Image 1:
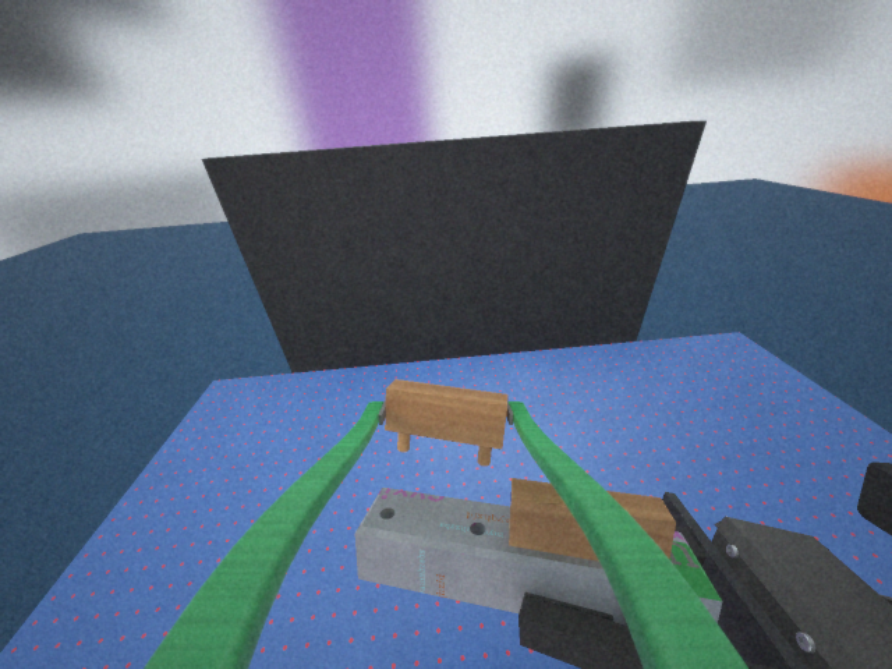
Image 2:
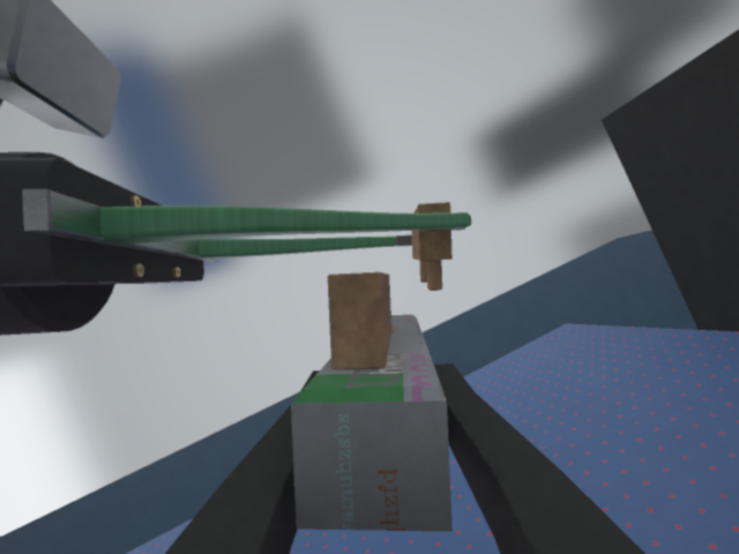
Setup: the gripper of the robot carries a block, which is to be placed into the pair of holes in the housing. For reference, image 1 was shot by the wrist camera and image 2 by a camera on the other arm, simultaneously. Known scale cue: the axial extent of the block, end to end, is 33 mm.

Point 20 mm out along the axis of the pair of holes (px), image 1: [430, 479]
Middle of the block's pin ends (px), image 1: [442, 456]
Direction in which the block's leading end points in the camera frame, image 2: [0.05, 1.00, 0.06]
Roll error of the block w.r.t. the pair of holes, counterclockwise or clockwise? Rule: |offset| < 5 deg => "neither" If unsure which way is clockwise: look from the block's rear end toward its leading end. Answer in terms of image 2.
neither
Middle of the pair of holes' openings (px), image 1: [431, 520]
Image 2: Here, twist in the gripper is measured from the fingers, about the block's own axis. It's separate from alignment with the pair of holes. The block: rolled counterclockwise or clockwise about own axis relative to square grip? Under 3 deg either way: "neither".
Clockwise
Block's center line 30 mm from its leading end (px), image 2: [427, 218]
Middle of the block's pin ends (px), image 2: [430, 285]
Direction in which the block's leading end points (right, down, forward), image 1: [-0.06, 0.97, 0.23]
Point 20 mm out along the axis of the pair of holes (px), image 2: [378, 278]
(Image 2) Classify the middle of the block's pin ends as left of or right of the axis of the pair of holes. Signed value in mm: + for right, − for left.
23.1
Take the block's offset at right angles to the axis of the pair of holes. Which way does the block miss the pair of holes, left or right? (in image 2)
right
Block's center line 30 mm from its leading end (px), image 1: [446, 398]
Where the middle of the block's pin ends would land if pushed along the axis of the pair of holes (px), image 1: [442, 484]
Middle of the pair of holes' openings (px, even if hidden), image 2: [380, 321]
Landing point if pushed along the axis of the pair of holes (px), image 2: [431, 320]
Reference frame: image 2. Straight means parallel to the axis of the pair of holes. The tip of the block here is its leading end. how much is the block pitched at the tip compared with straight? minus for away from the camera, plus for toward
-4°
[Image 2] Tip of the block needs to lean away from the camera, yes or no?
No
